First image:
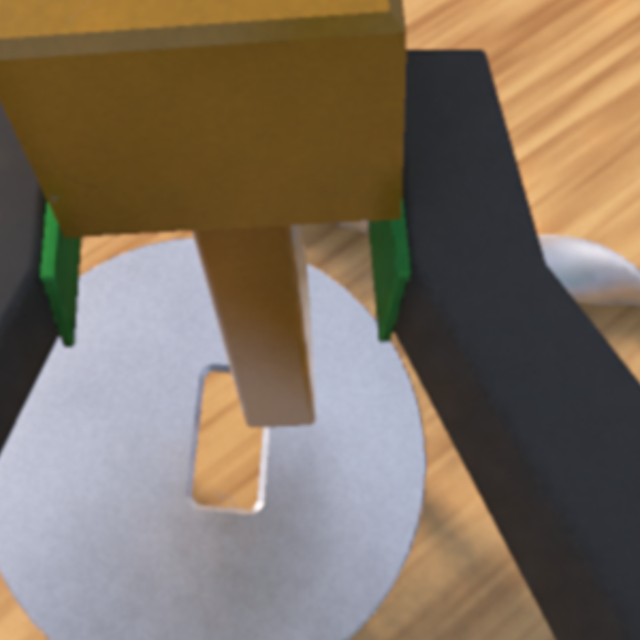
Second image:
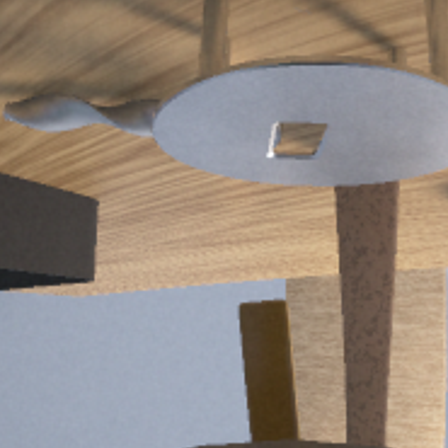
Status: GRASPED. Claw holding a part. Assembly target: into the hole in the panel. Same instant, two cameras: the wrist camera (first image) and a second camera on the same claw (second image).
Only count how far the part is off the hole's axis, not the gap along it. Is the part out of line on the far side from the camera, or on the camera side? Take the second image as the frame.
On the far side from the camera, 0.8 mm.

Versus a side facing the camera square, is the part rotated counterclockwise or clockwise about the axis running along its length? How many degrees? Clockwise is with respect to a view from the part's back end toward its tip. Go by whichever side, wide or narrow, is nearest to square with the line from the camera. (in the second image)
counterclockwise, 3°

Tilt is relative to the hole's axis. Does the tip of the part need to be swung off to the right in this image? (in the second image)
Yes.

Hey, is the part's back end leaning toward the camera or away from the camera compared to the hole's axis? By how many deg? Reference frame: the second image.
away, 1°

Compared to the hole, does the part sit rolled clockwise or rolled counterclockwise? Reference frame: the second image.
counterclockwise
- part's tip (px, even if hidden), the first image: (278, 352)
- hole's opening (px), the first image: (230, 436)
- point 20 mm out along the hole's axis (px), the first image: (230, 393)
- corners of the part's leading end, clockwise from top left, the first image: (246, 288), (305, 285), (312, 422), (249, 425)
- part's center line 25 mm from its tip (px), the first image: (263, 272)
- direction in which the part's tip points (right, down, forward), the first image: [0.10, 0.60, 0.80]
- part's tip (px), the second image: (264, 303)
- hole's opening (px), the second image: (298, 142)
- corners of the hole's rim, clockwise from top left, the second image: (277, 123), (329, 125), (315, 158), (271, 157)
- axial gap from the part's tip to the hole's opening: 34.2 mm
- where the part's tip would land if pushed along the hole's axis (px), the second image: (267, 143)
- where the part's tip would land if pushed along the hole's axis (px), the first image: (271, 432)

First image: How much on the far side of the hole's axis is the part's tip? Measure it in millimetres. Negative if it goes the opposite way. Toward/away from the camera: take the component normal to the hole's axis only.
1.0
